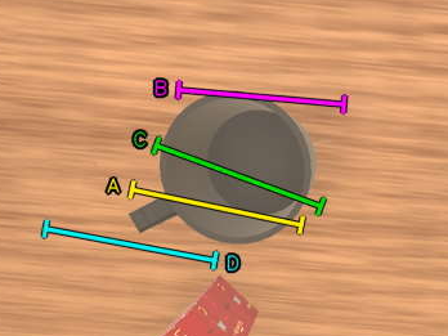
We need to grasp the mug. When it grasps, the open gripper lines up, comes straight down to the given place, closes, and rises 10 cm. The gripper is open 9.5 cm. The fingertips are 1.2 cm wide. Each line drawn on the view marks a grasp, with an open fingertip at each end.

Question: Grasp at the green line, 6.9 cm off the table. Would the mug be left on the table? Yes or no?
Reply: No
